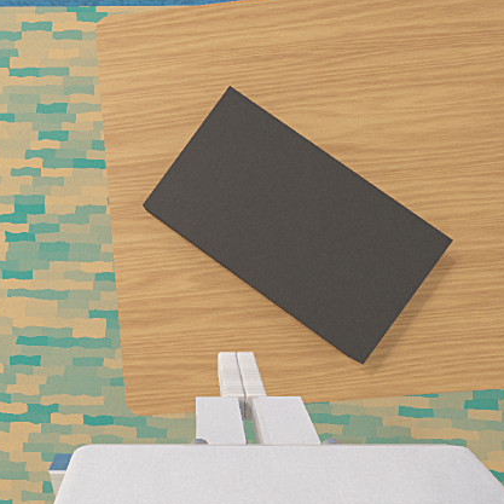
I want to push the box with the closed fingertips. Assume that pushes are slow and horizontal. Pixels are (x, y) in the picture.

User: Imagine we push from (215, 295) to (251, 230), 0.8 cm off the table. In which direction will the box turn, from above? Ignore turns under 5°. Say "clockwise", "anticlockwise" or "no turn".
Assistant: clockwise
